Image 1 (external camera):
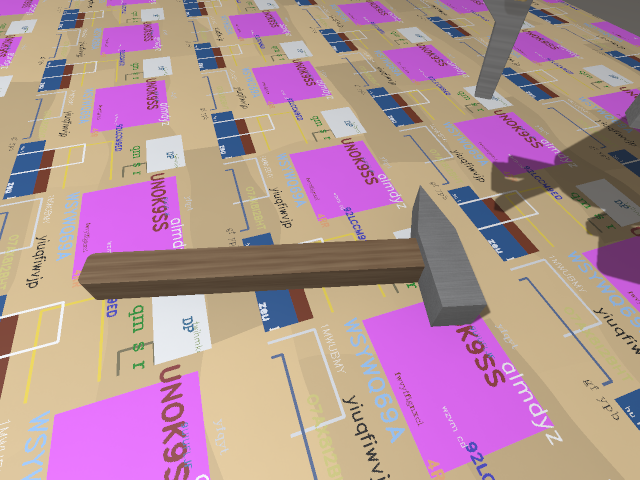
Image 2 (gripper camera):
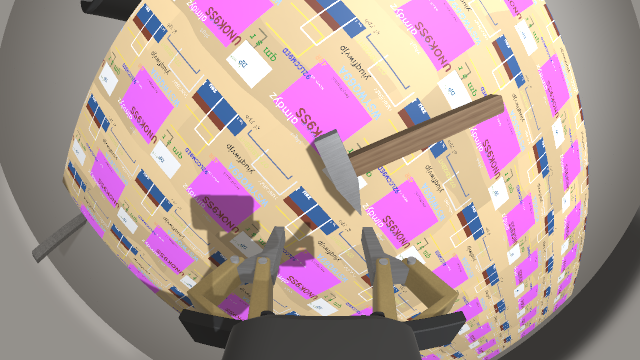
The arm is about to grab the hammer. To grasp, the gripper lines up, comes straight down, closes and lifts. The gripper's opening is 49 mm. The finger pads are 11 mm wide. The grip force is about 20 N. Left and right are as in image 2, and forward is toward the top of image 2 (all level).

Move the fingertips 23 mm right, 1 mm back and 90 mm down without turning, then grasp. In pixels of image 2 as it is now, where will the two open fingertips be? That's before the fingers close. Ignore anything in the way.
(321, 183) and (370, 183)

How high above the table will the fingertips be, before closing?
19 mm

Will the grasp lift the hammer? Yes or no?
Yes

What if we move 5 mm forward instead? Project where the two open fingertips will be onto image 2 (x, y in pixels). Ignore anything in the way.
(284, 227) and (362, 227)

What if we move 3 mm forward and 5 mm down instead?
(285, 225) and (361, 225)
